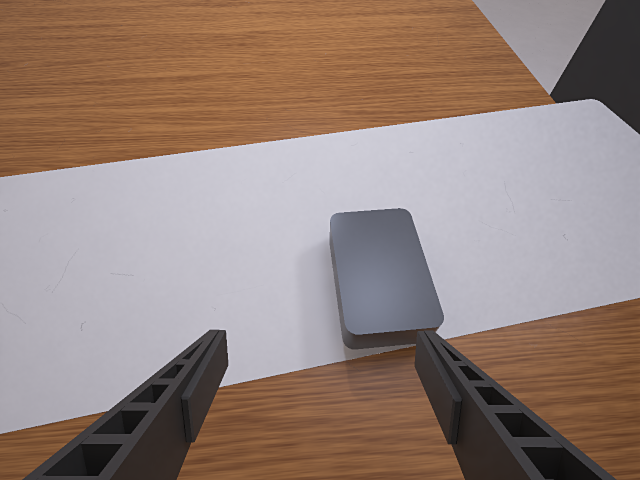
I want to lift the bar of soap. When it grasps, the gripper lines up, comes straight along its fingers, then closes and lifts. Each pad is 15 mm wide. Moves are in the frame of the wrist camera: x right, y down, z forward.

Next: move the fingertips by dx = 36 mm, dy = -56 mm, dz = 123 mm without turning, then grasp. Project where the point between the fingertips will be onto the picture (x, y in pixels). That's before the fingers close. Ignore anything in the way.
(370, 216)

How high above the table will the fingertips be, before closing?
24 mm

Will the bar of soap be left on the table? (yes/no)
no

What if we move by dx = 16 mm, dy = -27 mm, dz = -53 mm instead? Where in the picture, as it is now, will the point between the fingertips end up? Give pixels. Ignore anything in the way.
(400, 299)

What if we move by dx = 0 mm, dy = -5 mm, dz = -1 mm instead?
(321, 334)

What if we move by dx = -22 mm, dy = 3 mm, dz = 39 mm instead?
(274, 327)

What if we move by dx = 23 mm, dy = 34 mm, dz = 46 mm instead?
(366, 387)

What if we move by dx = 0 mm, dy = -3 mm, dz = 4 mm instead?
(321, 335)

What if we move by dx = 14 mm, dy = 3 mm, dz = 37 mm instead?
(350, 329)
